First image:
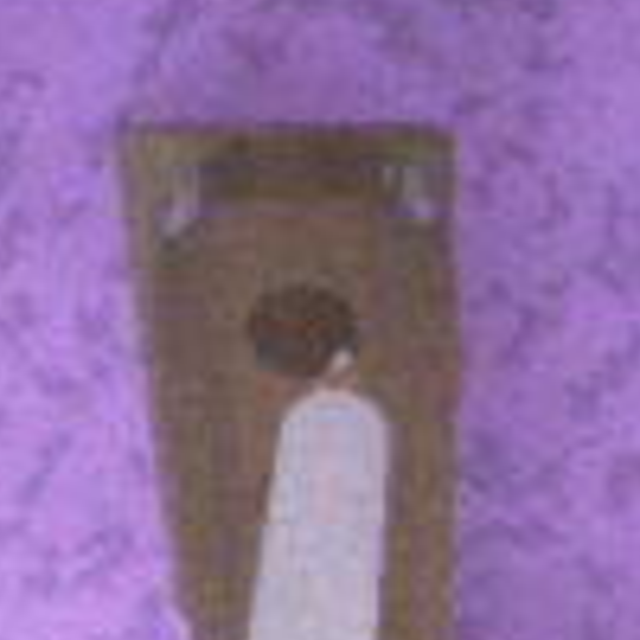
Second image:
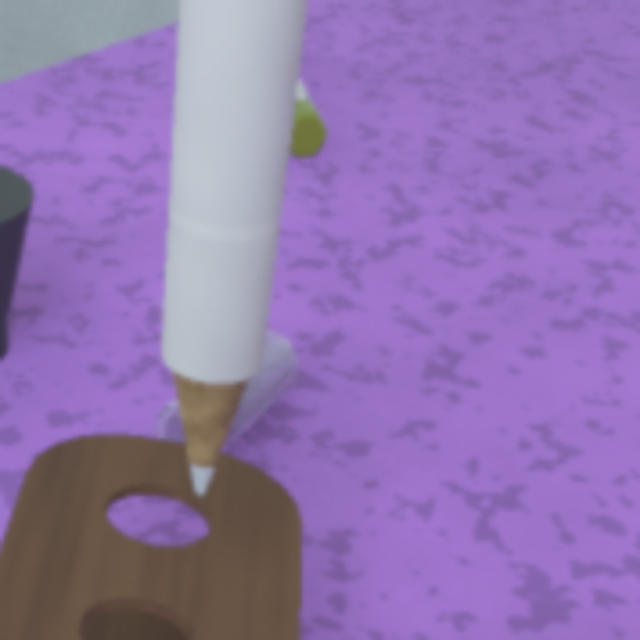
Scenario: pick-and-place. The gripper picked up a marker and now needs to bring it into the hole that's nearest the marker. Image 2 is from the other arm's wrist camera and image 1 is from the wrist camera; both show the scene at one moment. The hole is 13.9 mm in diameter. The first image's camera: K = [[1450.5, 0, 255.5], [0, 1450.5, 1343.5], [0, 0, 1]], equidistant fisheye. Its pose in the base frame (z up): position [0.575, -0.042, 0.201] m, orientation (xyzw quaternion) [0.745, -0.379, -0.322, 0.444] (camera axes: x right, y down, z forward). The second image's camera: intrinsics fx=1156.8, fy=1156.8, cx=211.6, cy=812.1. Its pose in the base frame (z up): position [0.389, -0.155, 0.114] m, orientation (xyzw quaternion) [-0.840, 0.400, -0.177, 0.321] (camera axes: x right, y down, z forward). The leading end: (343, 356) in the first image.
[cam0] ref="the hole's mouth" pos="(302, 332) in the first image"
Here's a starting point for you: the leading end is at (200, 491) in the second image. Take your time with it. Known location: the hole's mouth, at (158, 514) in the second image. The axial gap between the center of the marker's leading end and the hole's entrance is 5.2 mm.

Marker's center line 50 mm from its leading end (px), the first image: (316, 600)
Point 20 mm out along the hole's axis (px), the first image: (304, 404)
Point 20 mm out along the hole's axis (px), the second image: (181, 371)
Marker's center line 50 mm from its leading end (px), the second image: (239, 45)
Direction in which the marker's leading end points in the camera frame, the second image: [-0.08, 0.64, 0.76]
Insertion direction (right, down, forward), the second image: [-0.17, 0.67, 0.73]
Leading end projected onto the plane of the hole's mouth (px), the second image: (193, 525)
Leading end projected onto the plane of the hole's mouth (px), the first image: (342, 339)
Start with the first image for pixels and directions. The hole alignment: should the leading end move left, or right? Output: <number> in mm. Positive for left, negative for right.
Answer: 4.8
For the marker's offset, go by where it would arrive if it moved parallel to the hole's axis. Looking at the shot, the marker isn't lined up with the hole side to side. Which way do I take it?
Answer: Left
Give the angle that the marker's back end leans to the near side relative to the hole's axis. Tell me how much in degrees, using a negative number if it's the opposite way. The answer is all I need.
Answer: -3
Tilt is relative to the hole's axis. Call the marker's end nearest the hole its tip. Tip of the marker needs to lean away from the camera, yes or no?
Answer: Yes
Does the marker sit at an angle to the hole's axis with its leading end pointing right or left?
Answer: Right
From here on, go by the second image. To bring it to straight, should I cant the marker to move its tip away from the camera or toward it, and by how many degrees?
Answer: Tip toward the camera, 3°
